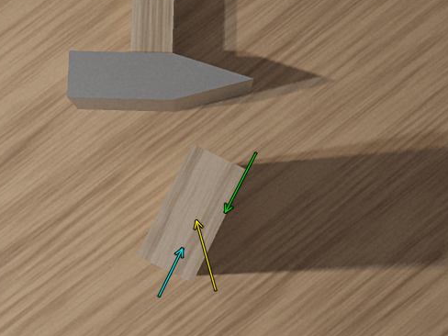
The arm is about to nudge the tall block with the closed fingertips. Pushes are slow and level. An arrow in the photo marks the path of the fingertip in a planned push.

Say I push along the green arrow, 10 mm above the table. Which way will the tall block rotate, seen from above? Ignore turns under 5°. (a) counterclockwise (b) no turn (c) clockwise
c
